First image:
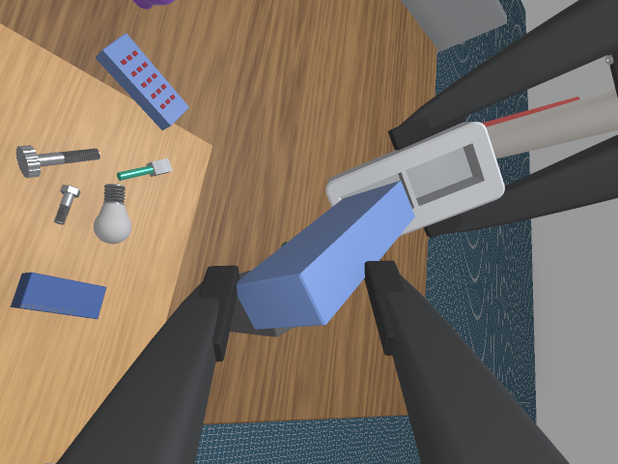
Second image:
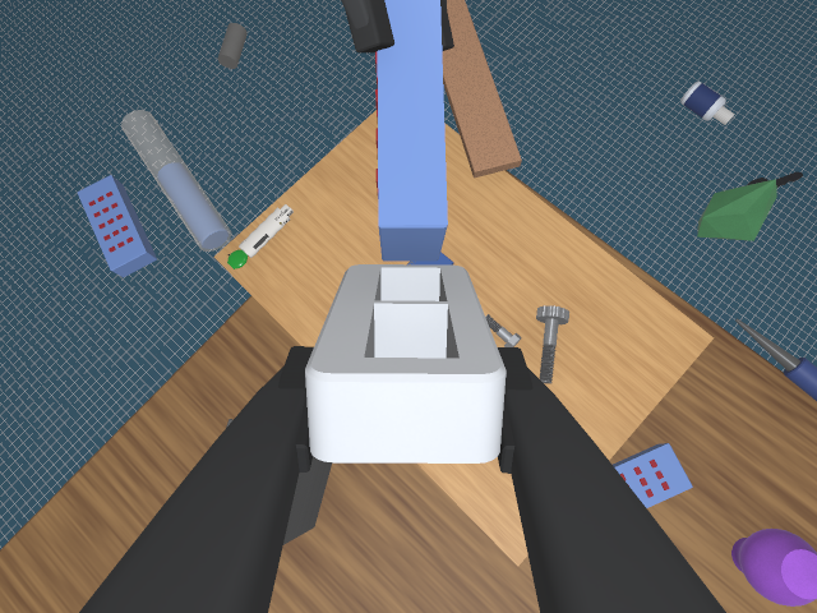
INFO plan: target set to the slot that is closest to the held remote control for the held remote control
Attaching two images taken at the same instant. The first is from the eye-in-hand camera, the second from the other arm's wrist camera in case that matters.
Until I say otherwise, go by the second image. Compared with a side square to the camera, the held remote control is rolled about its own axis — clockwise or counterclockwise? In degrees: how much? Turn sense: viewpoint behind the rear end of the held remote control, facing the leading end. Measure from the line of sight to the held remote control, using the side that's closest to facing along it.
2° counterclockwise

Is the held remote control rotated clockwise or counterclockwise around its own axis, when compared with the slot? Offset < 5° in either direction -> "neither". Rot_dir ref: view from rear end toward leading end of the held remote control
neither

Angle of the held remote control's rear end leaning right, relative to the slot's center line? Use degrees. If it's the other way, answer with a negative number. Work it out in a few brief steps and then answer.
Leading end at (411, 246)
50 mm back along its center line: (408, 87)
If it were straight, that would be at (413, 51)
The difference has a component of 4.8 px left
At about 3.6 px/mm, that's 4.8 / 3.6 = 1.3 mm
Its rear end leans asin(1.3 / 50) = 1° that way, so its leading end points right
Answer: -1

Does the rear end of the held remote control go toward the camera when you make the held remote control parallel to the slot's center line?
yes

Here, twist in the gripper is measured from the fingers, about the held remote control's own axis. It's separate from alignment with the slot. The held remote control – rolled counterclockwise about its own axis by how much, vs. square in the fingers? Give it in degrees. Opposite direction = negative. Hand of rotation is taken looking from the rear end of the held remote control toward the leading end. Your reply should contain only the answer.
28

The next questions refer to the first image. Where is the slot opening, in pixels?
(376, 202)

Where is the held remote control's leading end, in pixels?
(378, 206)

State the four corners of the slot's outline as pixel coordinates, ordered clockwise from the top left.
(338, 197), (401, 172), (414, 208), (352, 232)

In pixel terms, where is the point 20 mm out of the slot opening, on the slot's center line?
(380, 210)

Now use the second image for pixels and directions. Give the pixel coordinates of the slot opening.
(410, 282)

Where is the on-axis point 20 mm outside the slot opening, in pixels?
(411, 213)

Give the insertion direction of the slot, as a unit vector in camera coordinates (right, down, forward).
[-0.01, 0.94, 0.33]

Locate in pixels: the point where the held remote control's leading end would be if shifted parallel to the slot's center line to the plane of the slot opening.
(411, 282)

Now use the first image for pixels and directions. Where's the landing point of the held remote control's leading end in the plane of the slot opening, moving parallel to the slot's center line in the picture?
(376, 202)
